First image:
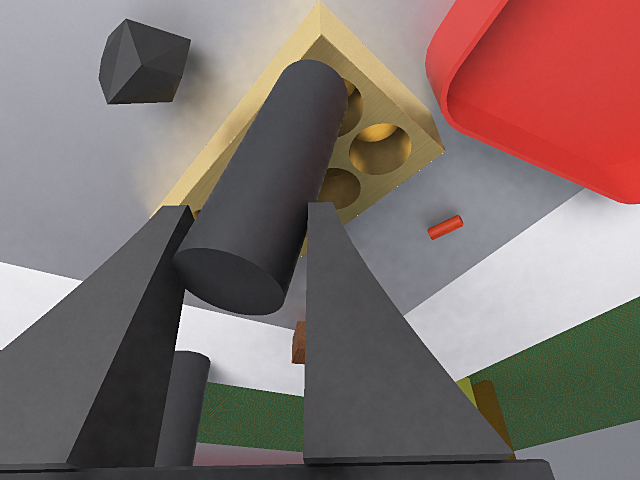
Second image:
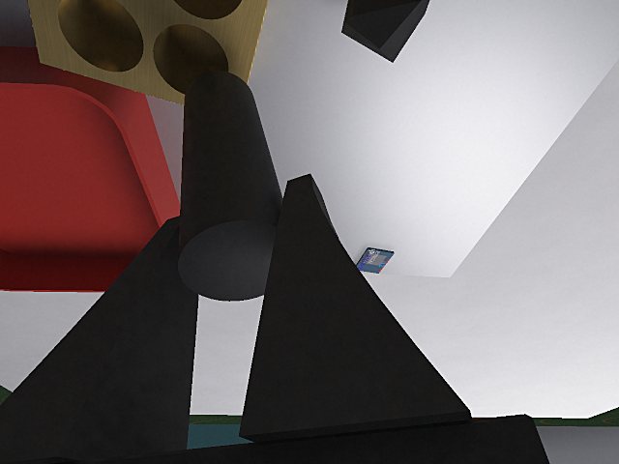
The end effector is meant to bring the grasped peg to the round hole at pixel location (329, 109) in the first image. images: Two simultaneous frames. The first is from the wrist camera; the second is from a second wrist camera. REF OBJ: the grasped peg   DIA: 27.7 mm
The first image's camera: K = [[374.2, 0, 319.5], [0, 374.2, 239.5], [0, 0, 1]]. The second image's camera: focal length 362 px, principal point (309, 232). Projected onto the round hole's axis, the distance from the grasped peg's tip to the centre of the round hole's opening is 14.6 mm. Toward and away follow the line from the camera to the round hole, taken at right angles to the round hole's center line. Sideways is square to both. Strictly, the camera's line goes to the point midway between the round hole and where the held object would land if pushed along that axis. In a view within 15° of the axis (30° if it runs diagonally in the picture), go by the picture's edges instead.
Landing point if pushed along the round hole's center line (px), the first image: (312, 77)
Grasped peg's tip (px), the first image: (312, 96)
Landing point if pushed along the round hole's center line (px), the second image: (225, 87)
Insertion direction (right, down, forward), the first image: [-0.02, -0.76, 0.65]

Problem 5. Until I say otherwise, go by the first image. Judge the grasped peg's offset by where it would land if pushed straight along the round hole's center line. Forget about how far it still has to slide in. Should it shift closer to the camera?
No

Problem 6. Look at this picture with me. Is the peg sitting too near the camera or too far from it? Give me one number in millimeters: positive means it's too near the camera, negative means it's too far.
+14 mm
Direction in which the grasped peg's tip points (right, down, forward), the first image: [0.22, -0.75, 0.62]
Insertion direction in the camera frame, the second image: [-0.02, -0.77, 0.64]
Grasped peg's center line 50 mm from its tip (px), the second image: (229, 177)

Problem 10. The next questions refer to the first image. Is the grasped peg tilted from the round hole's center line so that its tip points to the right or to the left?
Right
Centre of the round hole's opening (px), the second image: (191, 63)

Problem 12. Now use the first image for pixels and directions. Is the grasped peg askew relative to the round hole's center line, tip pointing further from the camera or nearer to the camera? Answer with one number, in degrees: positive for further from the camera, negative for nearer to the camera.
-1
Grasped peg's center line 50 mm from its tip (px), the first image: (273, 183)
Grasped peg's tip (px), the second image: (220, 106)
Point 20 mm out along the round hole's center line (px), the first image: (330, 136)

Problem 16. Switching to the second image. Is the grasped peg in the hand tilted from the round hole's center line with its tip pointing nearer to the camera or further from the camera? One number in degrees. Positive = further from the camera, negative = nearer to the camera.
+11

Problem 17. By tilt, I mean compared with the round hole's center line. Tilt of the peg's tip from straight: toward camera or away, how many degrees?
Away, 11°
